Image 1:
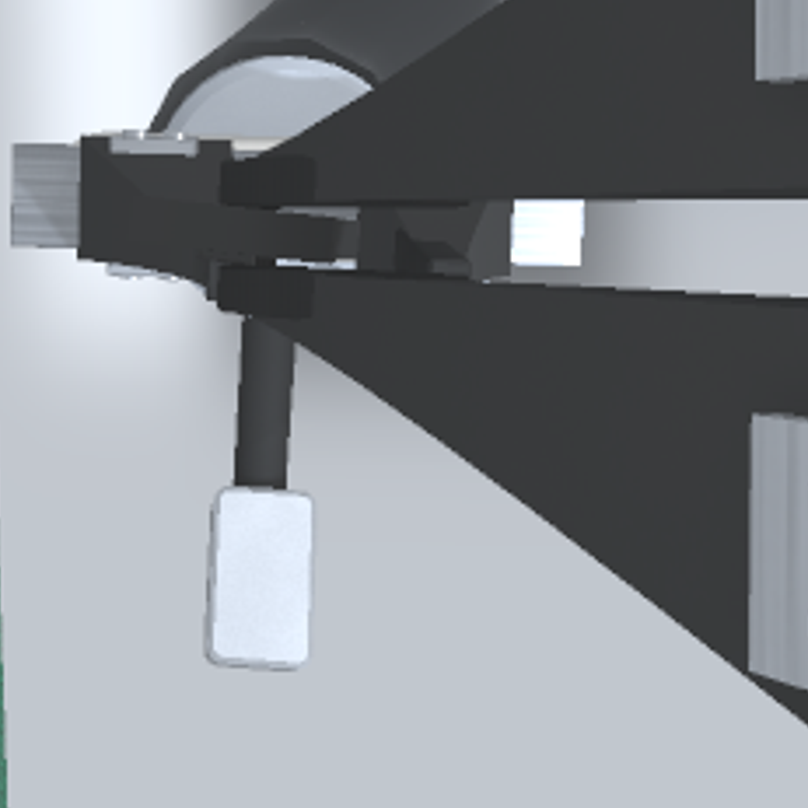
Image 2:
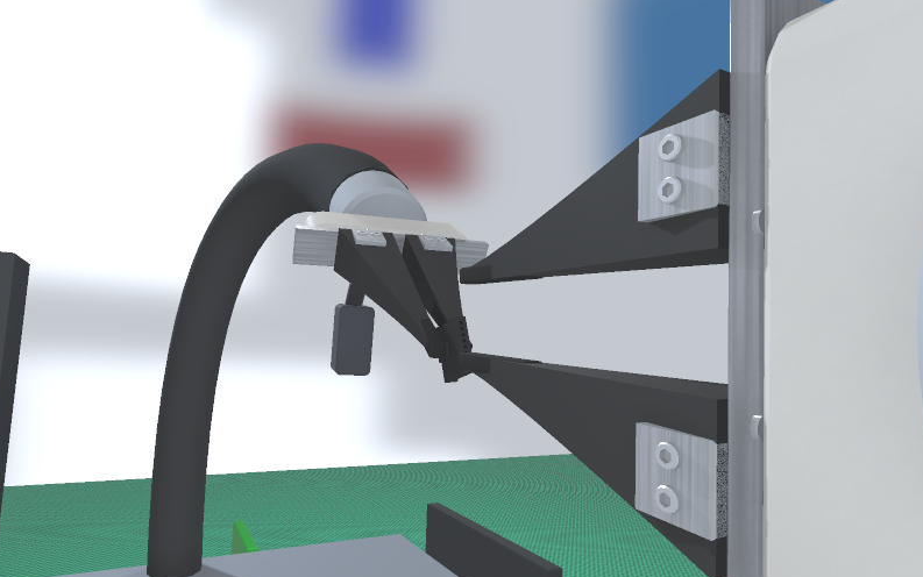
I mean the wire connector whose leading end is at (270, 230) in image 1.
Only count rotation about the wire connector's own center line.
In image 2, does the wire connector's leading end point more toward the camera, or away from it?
Toward

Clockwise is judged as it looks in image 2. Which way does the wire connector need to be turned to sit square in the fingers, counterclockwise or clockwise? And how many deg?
Clockwise, 5 degrees
